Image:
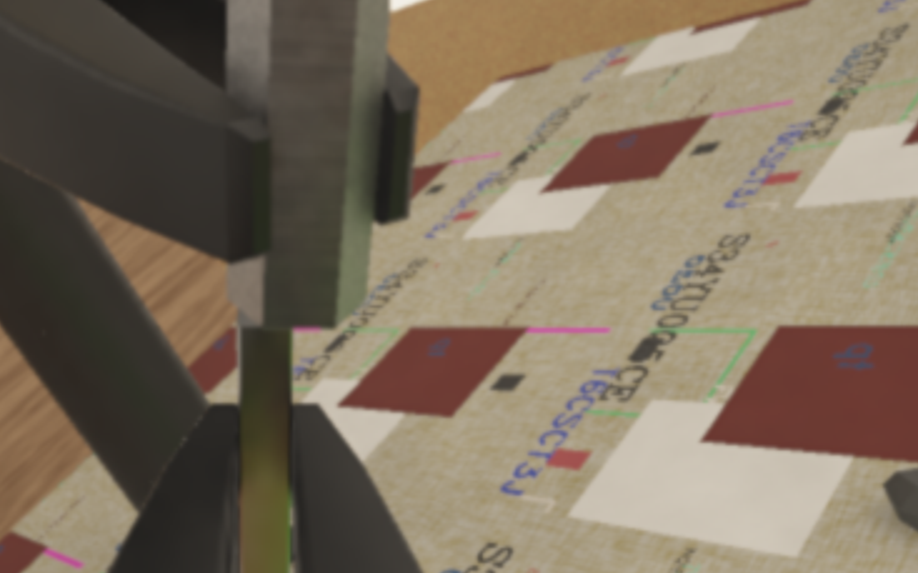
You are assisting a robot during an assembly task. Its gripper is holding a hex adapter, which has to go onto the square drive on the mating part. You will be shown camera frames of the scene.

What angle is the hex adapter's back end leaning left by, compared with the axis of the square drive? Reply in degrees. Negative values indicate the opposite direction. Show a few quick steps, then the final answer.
Leading end at (296, 301)
20 mm back along its center line: (305, 86)
If it were straight, that would be at (299, 85)
The difference has a component of 5.8 px right
At about 12.06 px/mm, that's 5.8 / 12.06 = 0.5 mm
Its back end leans asin(0.5 / 20) = 1° that way, so its leading end points left
Answer: -1
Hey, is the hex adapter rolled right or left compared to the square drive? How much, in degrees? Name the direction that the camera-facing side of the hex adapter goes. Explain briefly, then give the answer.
Across its leading end, its midline runs from (230, 300) to (362, 302)
Matched to the square drive, that would run from (230, 300) to (362, 303)
So it's rolled about 1° right
Answer: 1 degree right
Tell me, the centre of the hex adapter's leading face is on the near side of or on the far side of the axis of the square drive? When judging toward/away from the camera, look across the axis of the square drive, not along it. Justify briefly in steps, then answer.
Leading end at (296, 301), square drive at (265, 313)
Gap along the axis ≈ 10.5 mm
Pushed straight on, it lands at (294, 397)
Its miss has a component of 83.6 px to the near side
Scale that way ≈ 4.62 px/mm
Offset = 83.6 / 4.62 = 18.1 mm
Answer: Near side
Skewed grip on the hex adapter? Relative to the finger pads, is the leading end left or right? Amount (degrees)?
3 degrees left
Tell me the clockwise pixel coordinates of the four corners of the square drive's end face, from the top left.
(237, 301), (292, 301), (293, 326), (236, 326)
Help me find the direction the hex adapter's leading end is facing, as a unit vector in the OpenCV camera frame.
[-0.02, 0.86, 0.50]
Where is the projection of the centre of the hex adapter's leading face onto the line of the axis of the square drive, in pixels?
(265, 227)
